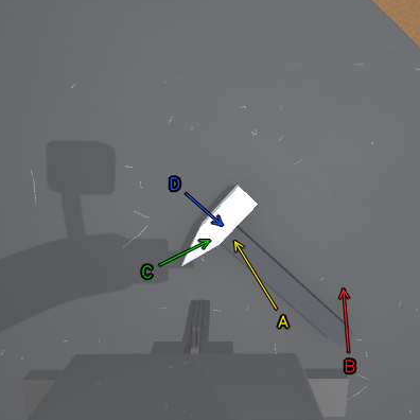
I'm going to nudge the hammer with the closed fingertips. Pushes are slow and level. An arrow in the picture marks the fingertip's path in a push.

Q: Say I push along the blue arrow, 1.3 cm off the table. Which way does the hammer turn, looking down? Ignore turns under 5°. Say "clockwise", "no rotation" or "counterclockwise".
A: no rotation
